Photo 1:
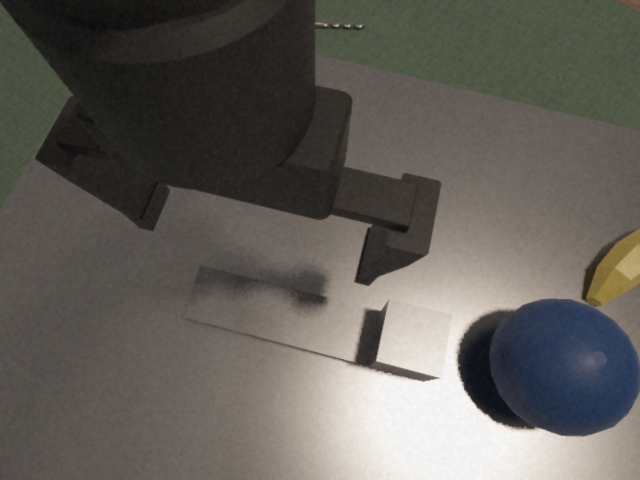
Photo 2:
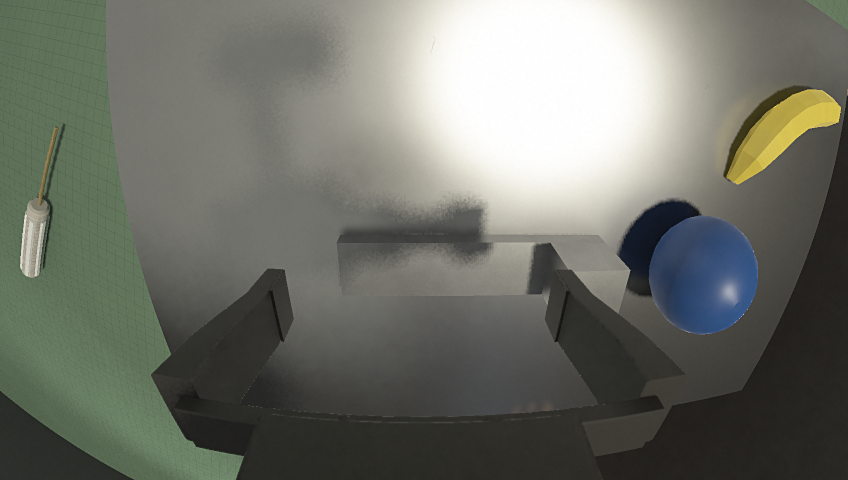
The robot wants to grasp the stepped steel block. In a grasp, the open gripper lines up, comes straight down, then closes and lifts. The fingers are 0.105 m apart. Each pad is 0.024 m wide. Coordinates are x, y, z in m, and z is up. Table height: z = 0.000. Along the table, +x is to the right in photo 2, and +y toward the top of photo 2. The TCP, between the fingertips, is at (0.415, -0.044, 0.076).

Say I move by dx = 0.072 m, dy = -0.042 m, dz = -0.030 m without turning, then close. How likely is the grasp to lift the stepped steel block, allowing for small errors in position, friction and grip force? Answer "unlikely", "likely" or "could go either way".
unlikely

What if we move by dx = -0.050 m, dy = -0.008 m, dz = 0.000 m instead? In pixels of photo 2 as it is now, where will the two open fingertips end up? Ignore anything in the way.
(193, 305) and (426, 314)

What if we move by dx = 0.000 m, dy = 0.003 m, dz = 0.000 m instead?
(288, 288) and (550, 288)

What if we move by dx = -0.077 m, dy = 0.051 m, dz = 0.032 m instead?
(62, 210) and (324, 201)

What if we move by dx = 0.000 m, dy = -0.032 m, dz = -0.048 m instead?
(323, 296) and (515, 297)
